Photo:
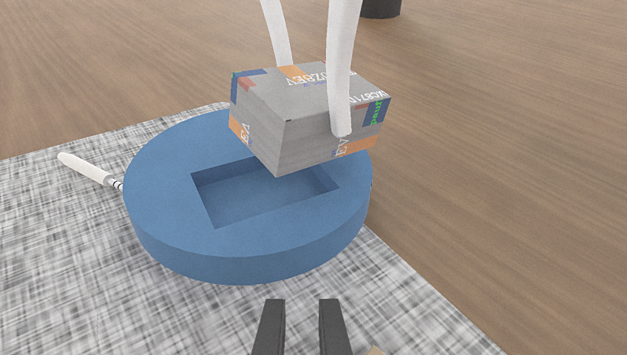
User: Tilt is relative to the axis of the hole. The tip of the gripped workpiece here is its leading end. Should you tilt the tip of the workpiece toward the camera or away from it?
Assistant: toward
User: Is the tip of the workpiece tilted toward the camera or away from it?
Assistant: away
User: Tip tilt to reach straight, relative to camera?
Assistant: 1.7° toward the camera.
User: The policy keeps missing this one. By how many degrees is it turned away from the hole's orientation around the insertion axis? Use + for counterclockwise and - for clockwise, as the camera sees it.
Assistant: 10.1°
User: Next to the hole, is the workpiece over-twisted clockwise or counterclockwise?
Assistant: counterclockwise
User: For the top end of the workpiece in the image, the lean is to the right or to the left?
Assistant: right
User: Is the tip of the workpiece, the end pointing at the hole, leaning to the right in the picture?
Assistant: No
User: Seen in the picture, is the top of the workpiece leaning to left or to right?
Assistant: right
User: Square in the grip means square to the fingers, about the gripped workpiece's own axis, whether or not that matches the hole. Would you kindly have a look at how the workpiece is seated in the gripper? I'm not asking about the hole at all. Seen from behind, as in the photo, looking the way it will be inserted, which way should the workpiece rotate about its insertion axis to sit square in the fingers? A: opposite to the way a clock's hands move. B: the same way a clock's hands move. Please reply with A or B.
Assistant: B
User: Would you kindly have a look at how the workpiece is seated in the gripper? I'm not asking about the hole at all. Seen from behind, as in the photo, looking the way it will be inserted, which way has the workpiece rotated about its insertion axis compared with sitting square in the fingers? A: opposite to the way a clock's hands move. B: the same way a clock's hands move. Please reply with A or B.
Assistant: A
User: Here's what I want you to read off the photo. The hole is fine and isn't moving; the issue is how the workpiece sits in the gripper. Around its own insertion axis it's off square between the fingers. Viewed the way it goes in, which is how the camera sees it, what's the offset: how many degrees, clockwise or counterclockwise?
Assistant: 11.3 degrees counterclockwise
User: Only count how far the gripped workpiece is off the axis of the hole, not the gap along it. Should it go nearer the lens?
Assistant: Yes
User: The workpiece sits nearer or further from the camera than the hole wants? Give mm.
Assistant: Further, 10.1 mm.
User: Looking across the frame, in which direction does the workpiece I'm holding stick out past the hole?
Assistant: To the right.
